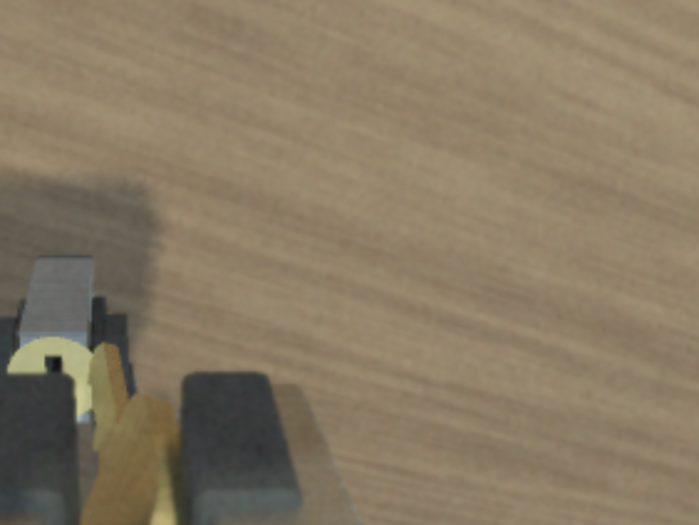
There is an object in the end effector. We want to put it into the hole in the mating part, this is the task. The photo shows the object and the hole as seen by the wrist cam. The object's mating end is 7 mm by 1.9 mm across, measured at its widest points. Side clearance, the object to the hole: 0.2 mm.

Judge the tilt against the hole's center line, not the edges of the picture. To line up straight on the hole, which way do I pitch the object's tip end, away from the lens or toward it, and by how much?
Toward the lens, 2.4°

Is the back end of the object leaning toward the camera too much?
Yes

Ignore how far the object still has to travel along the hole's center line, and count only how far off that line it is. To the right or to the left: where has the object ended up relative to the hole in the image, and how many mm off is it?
To the right, 5.6 mm

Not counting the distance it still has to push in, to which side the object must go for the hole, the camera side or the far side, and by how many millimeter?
To the far side, 6.1 mm.

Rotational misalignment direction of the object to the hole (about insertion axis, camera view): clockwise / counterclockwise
clockwise

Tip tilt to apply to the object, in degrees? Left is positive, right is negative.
-5.2°
